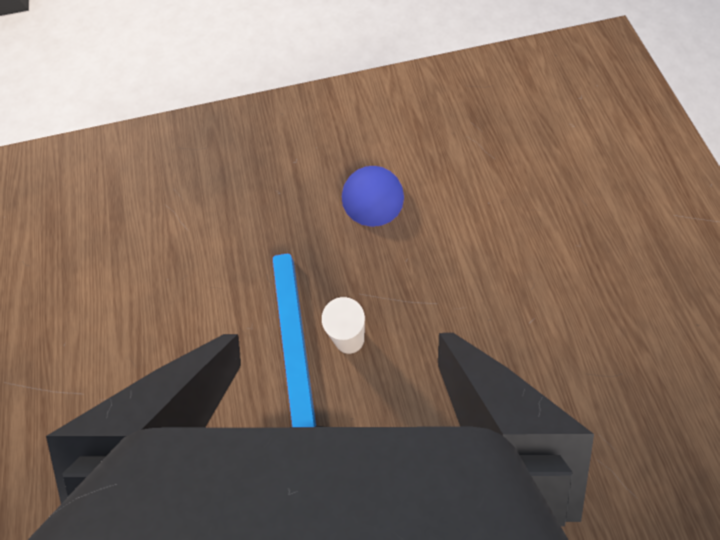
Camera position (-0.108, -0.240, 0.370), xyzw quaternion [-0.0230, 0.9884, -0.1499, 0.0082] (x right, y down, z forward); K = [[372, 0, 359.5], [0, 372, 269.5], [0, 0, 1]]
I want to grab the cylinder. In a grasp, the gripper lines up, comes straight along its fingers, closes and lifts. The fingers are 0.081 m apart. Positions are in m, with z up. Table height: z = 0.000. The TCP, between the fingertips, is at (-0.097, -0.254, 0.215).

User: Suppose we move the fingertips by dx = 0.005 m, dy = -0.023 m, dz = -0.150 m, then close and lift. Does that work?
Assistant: Yes.

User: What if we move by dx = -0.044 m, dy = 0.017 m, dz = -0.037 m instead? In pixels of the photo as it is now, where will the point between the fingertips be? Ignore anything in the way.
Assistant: (430, 395)

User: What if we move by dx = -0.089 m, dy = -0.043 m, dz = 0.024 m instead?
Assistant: (579, 238)

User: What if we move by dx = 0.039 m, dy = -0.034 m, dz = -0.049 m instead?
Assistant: (280, 292)

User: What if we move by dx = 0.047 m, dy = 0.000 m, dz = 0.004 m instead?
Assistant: (222, 342)
